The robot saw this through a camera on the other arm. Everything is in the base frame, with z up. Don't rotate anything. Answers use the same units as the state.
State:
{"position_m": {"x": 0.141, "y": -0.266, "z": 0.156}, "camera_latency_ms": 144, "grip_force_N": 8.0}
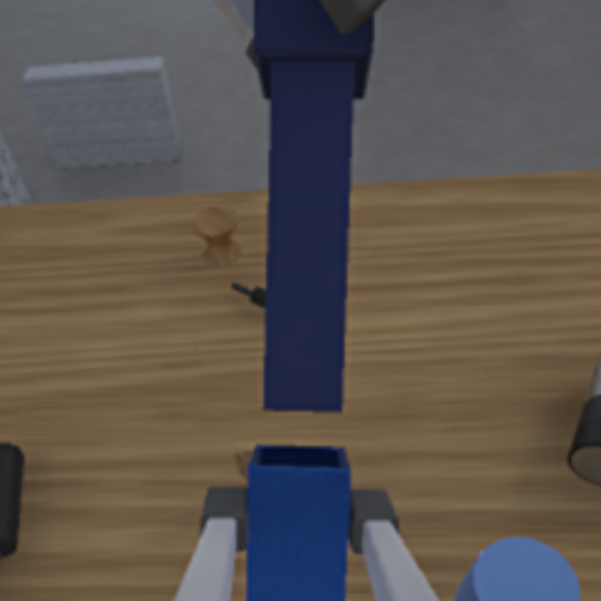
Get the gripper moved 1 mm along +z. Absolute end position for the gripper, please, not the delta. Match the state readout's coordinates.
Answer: {"x": 0.141, "y": -0.266, "z": 0.157}
